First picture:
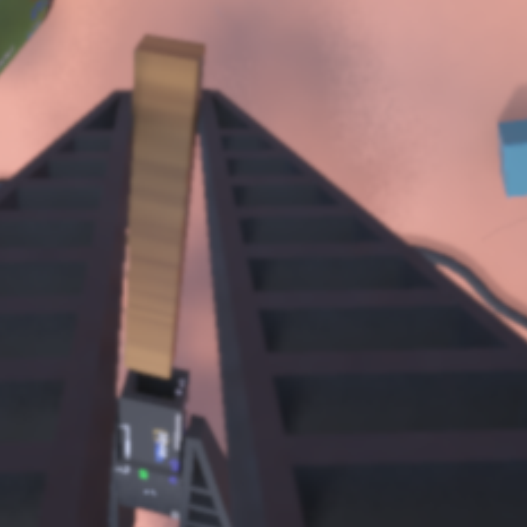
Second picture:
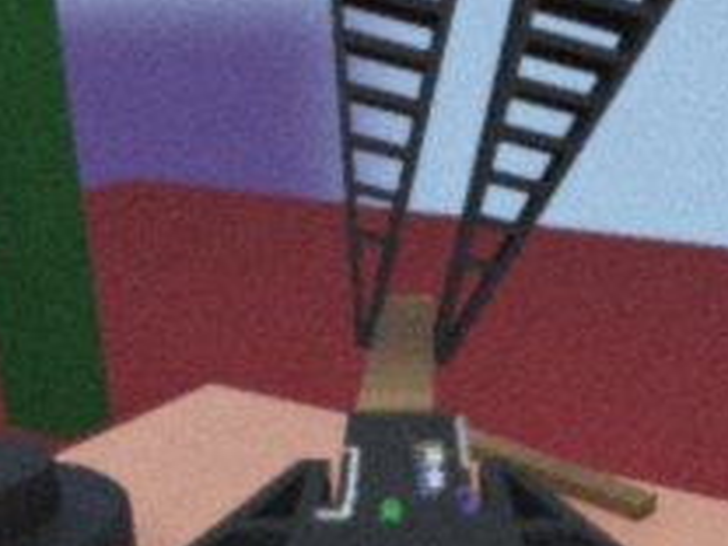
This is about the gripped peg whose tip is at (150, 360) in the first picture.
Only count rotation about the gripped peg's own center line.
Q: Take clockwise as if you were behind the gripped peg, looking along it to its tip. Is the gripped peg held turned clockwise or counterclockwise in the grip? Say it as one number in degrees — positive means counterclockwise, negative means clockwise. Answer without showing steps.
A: -14.9
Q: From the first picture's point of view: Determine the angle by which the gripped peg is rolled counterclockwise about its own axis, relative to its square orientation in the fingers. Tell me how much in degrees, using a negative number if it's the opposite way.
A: -14.9
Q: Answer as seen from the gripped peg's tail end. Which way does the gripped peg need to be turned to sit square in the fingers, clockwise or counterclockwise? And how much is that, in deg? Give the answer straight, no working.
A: 14.9 deg counterclockwise
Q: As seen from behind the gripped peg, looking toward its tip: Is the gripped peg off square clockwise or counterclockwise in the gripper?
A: Clockwise
